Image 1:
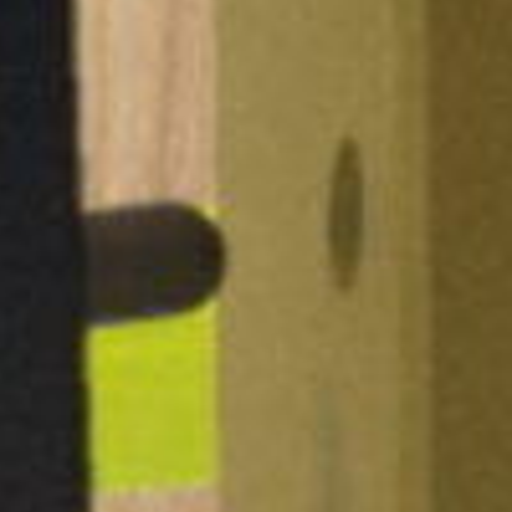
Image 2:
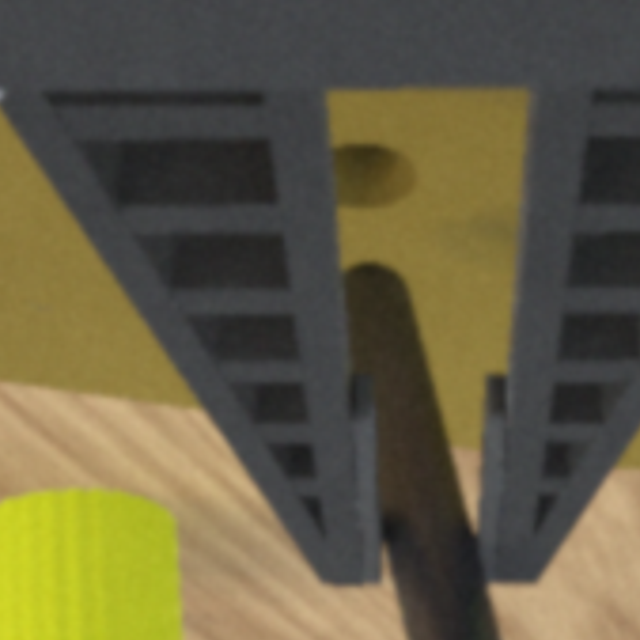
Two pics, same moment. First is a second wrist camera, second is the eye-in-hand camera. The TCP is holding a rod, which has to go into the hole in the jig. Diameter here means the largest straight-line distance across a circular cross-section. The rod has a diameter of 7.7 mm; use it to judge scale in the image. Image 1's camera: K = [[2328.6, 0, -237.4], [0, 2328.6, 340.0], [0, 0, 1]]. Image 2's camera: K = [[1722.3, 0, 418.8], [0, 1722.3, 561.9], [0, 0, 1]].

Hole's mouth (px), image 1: (345, 217)
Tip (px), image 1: (223, 252)
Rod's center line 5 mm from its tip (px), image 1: (150, 261)
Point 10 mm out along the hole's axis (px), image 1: (185, 215)
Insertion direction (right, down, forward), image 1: [1.00, 0.01, -0.03]
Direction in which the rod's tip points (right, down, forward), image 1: [0.98, -0.13, 0.16]
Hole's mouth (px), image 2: (362, 177)
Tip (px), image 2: (362, 272)
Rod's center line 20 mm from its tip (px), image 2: (405, 446)
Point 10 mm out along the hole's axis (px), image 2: (360, 270)
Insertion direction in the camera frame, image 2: [0.00, -0.92, 0.39]
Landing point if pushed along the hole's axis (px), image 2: (363, 211)
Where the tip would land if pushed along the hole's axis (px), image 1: (328, 253)
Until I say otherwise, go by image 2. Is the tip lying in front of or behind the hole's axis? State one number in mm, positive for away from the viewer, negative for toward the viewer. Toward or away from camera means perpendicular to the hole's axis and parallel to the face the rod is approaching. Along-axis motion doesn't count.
5.5
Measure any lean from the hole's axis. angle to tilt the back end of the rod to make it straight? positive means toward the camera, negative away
-8°
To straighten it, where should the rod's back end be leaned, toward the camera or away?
It should be leaned away from the camera.
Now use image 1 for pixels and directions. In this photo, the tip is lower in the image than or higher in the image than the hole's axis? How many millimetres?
Lower, 2.4 mm
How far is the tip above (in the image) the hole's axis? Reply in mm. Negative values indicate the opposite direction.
-2.4
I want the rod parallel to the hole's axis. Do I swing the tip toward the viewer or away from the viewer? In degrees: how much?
Toward, 12°
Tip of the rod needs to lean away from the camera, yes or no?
No
